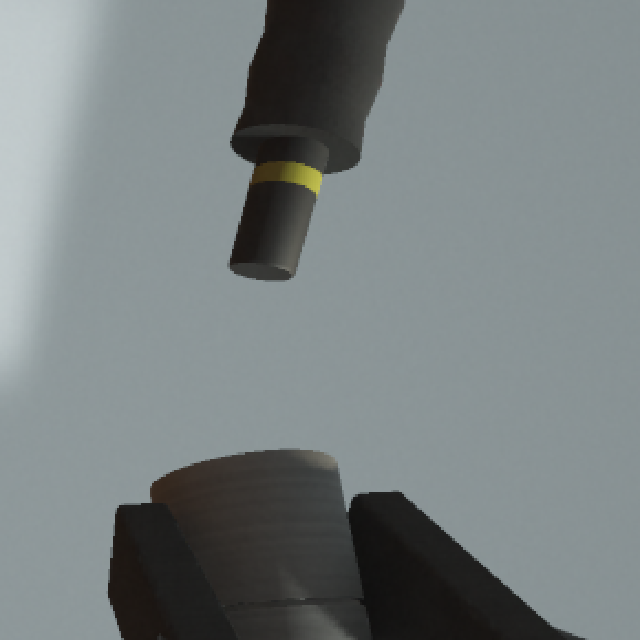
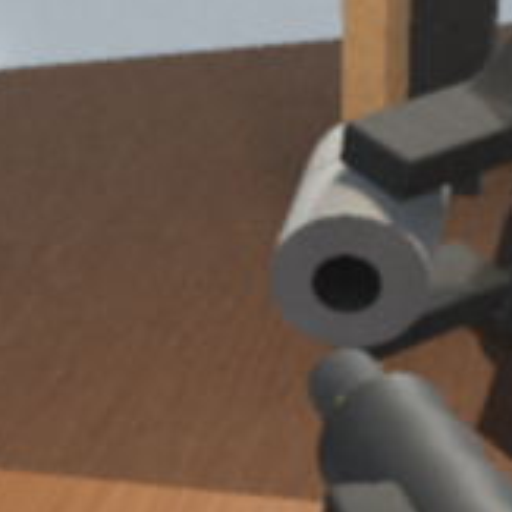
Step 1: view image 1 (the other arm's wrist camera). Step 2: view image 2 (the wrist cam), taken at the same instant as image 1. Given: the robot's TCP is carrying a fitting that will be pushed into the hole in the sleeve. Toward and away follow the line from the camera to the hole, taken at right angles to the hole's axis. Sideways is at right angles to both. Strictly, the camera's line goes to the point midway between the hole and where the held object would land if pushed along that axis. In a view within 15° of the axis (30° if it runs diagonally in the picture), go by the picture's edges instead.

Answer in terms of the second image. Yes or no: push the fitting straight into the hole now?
No. Swing the fitting's back end 22 degrees left and 18 degrees farther from the camera, pivoting on its tip. Shift the fitting 2.9 mm left and 6.4 mm farther from the camera. Then push it straight in.
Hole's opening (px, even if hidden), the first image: (239, 479)
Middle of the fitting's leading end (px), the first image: (260, 272)
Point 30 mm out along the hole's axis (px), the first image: (207, 280)
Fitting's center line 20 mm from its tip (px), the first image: (301, 121)
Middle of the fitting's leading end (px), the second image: (341, 380)
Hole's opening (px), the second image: (346, 284)
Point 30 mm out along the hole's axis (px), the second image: (306, 417)
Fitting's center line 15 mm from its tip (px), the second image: (379, 438)
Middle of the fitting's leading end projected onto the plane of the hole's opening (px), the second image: (376, 252)
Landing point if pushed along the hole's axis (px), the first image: (296, 469)
